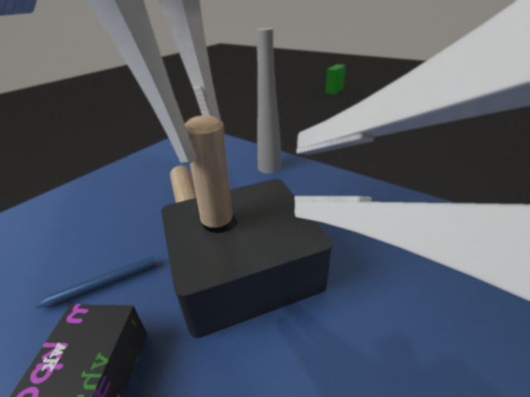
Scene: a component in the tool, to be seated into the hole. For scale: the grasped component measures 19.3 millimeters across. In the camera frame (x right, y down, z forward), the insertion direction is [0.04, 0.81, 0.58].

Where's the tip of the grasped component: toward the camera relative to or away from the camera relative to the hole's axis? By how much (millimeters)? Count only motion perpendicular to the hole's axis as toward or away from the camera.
Toward, 3 mm
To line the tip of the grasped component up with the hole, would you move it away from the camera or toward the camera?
Away
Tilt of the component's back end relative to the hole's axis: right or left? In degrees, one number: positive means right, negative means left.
1
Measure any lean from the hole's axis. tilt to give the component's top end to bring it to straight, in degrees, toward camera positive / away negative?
-2°
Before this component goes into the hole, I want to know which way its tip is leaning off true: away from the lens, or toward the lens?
Away from the lens
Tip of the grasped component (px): (216, 218)
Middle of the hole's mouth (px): (220, 220)
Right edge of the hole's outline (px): (236, 217)
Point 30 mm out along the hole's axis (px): (213, 180)
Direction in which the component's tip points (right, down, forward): [0.01, 0.80, 0.60]
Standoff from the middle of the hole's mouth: 4 mm
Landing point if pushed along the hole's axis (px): (217, 223)
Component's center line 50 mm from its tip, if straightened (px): (203, 144)
